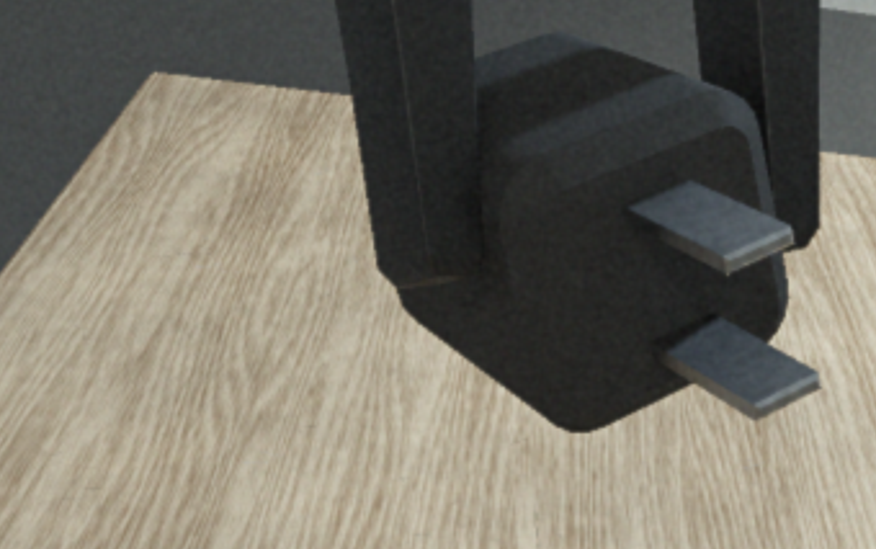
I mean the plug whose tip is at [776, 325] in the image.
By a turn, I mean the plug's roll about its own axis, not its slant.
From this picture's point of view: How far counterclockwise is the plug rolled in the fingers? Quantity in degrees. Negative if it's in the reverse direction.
19
